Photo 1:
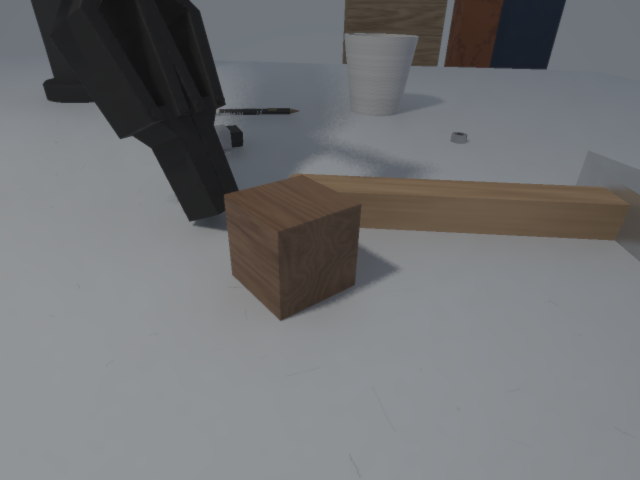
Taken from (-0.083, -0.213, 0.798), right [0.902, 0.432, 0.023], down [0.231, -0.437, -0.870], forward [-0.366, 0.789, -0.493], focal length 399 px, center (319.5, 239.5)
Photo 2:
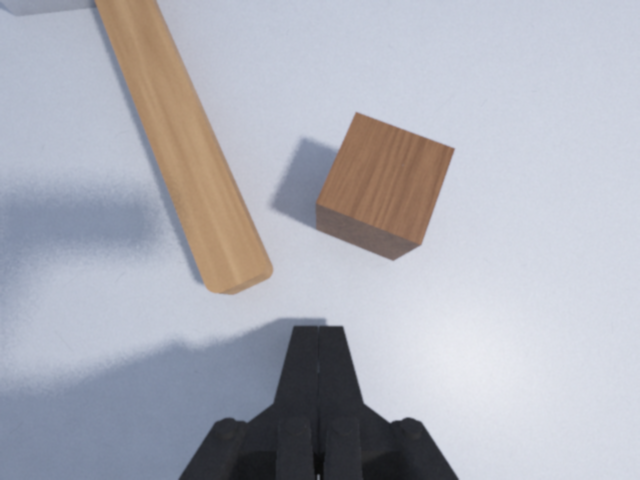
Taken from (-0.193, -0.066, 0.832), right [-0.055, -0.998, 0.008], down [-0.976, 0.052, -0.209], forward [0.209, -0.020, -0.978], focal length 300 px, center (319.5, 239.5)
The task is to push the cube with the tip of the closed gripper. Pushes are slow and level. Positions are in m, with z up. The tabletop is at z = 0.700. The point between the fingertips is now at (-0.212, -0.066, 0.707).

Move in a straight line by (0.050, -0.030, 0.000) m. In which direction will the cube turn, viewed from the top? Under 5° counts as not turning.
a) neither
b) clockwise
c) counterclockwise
c
